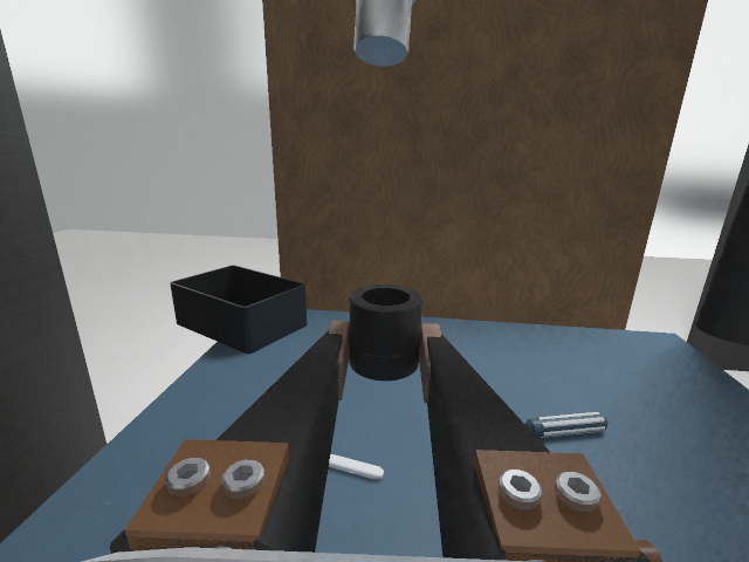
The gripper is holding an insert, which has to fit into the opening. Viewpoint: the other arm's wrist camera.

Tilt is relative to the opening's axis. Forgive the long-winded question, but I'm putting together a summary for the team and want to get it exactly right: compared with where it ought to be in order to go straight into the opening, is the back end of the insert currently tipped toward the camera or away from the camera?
Away
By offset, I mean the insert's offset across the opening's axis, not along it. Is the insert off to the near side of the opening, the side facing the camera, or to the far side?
far
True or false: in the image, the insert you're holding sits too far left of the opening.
True
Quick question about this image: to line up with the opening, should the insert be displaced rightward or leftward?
It should be displaced rightward.
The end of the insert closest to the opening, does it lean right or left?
It leans left.
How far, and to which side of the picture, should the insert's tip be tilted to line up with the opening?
2.4° to the right
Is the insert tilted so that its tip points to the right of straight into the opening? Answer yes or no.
no
